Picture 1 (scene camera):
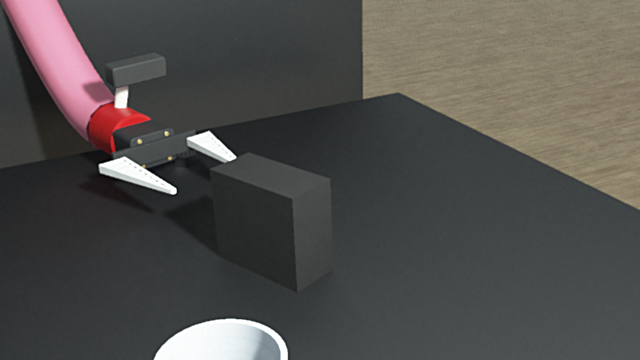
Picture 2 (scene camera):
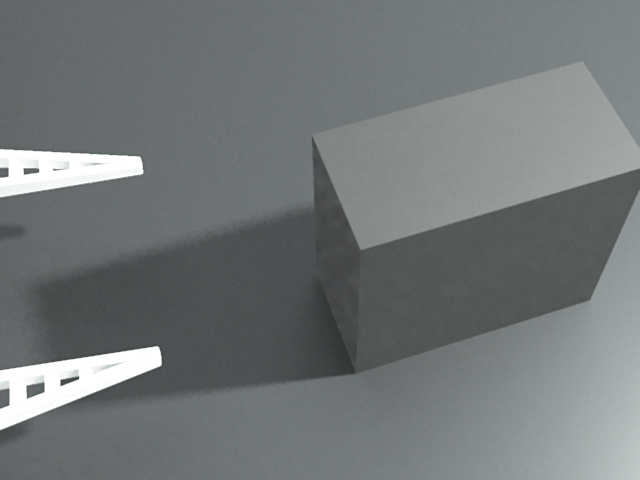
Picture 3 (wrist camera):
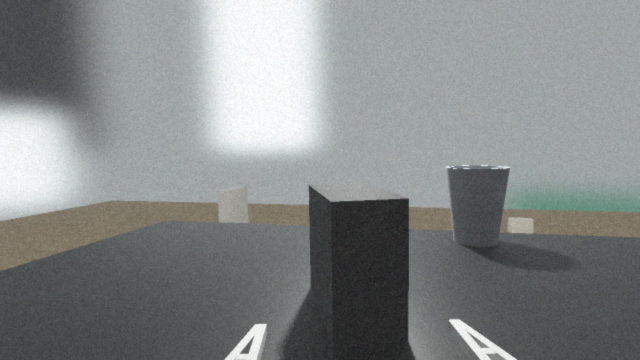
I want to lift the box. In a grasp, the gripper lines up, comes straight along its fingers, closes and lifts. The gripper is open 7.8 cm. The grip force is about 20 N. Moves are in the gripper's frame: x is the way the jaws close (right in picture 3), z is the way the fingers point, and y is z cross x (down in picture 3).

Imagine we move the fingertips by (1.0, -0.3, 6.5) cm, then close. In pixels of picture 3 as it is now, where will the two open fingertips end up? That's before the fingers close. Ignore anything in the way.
(297, 270) and (426, 267)

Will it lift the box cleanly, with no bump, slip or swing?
No

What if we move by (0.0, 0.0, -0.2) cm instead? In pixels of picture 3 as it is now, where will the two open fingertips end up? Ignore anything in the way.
(266, 330) and (449, 326)

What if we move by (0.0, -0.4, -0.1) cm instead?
(266, 320) and (448, 315)

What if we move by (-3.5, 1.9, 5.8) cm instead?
(221, 312) and (353, 309)

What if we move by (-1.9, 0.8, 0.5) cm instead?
(224, 340) and (400, 336)

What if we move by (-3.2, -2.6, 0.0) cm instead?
(187, 271) and (373, 267)

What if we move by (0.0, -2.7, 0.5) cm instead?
(266, 264) and (445, 260)

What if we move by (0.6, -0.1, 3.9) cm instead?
(287, 291) and (433, 287)

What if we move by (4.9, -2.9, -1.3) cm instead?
(387, 270) and (586, 266)
